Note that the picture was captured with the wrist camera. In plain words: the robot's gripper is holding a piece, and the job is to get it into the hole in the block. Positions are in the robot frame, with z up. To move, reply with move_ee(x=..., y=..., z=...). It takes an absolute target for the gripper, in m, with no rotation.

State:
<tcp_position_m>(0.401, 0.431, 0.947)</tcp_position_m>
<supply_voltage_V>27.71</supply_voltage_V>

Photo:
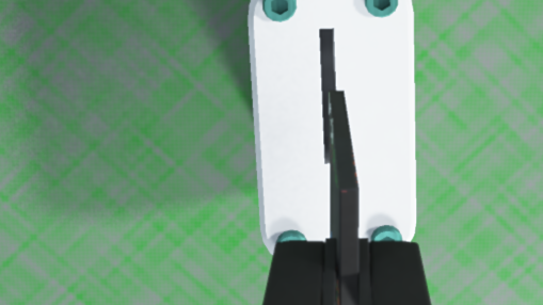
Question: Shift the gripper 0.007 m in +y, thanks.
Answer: move_ee(x=0.401, y=0.438, z=0.947)
